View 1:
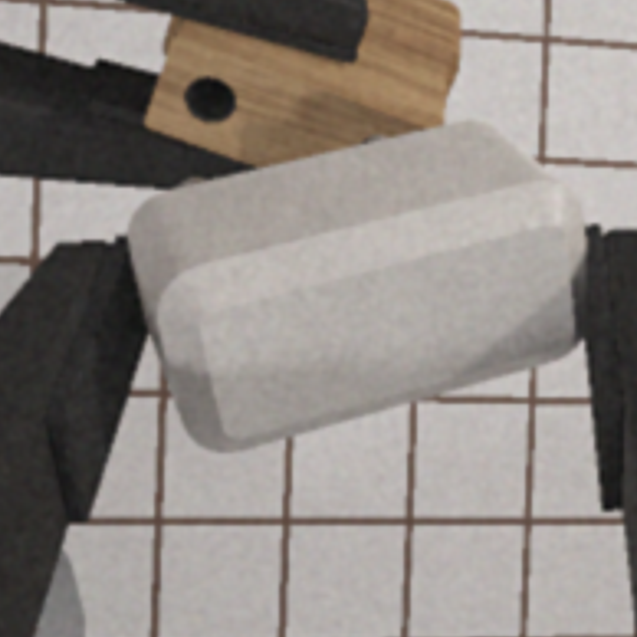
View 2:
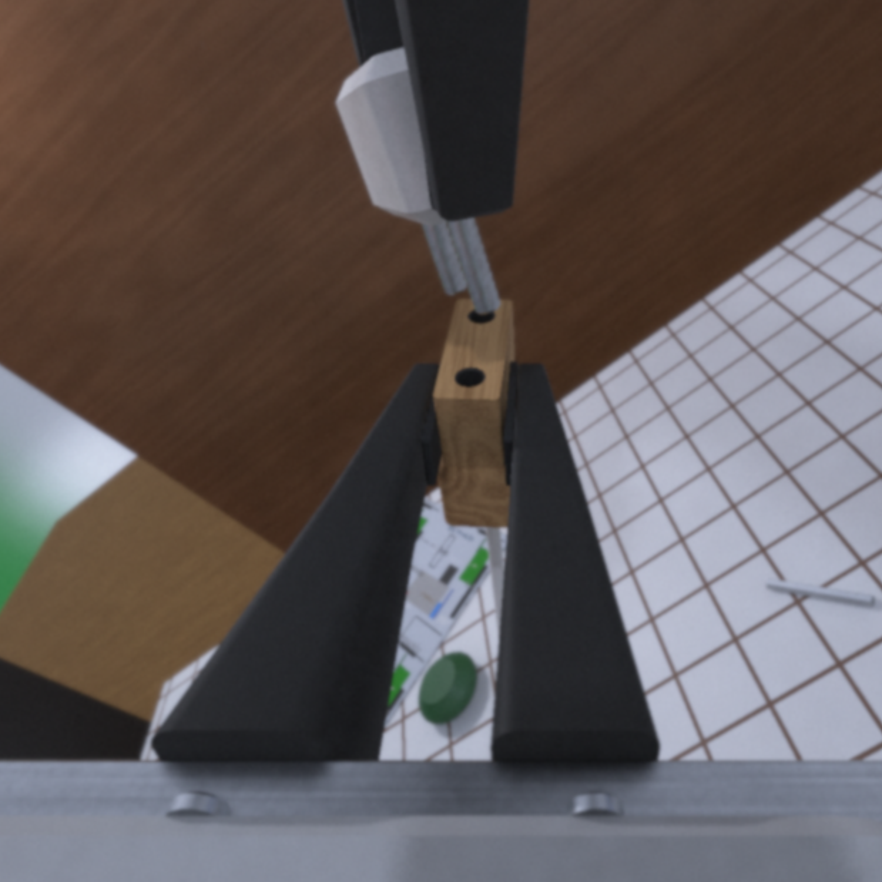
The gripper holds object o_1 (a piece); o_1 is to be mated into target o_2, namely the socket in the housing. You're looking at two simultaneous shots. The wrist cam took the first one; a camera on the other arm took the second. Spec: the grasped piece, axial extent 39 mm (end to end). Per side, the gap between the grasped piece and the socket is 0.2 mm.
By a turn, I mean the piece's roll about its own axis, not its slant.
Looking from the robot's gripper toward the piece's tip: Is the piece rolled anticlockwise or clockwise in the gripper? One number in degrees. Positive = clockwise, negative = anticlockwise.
-6
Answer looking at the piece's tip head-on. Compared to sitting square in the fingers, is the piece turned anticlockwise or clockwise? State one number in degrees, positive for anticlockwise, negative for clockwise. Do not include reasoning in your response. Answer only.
-6
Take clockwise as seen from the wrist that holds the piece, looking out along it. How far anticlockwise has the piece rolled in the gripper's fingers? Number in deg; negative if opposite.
6
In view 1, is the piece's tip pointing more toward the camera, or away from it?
Away
